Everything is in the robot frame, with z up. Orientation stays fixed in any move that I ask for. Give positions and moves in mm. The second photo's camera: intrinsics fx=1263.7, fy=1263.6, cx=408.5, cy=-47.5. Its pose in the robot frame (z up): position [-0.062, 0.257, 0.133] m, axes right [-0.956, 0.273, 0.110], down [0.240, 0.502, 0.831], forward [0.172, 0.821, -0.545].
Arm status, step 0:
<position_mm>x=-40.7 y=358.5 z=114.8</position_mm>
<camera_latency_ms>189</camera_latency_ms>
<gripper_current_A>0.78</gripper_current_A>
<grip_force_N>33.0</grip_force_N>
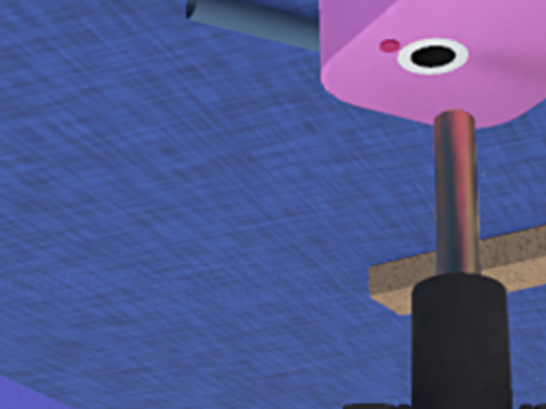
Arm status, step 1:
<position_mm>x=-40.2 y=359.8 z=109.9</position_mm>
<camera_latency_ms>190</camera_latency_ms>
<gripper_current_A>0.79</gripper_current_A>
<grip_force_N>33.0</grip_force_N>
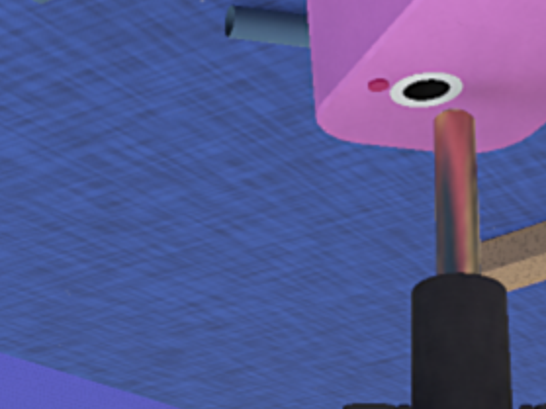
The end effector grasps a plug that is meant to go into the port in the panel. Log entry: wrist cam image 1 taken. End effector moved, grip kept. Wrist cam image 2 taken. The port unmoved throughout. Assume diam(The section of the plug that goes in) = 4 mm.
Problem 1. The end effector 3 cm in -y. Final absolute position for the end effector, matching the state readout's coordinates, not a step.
x=-40.2 y=329.8 z=109.9

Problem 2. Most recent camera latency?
190 ms

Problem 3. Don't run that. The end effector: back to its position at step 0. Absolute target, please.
x=-40.7 y=358.5 z=114.8
